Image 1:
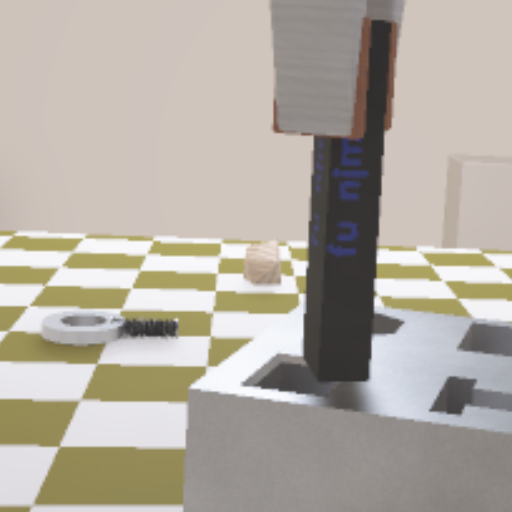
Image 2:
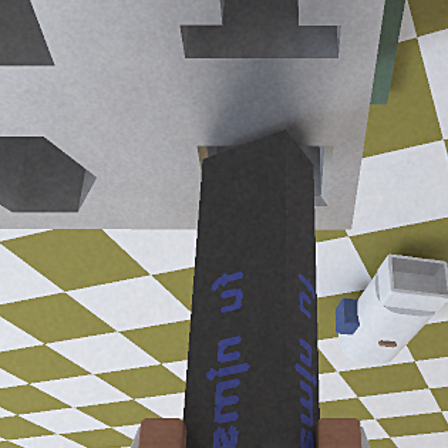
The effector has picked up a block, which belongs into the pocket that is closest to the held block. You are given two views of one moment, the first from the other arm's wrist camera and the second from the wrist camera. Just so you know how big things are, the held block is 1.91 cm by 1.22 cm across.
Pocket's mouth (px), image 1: (300, 373)
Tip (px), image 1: (334, 369)
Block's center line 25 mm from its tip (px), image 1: (340, 265)
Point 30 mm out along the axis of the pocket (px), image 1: (307, 249)
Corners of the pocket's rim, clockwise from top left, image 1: (248, 384), (281, 355), (349, 364), (321, 394)
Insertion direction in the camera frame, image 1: [-0.06, 0.99, 0.11]
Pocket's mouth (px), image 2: (266, 177)
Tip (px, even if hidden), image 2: (258, 160)
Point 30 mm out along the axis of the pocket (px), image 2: (263, 300)
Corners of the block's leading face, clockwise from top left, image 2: (205, 158), (284, 129), (310, 162), (234, 187)
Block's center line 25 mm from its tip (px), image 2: (255, 265)
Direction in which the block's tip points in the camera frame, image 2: [0.00, -0.87, 0.49]
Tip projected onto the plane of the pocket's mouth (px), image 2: (258, 153)
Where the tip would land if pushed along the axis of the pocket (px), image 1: (334, 376)
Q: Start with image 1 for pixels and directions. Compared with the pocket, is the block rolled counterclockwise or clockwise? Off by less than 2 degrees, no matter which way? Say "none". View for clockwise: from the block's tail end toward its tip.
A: Counterclockwise
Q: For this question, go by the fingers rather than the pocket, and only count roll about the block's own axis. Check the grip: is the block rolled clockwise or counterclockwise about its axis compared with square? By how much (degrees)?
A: 28 degrees counterclockwise
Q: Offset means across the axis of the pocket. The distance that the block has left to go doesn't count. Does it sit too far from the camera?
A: No.
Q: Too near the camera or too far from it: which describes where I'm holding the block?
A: Too near the camera.
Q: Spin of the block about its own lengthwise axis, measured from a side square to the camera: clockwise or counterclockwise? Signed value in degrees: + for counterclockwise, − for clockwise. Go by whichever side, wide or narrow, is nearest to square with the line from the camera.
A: 13
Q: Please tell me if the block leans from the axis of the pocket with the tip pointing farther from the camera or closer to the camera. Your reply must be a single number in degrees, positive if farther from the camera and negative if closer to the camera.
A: 0
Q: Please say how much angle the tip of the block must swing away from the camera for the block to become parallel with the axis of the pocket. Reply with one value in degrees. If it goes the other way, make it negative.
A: 0
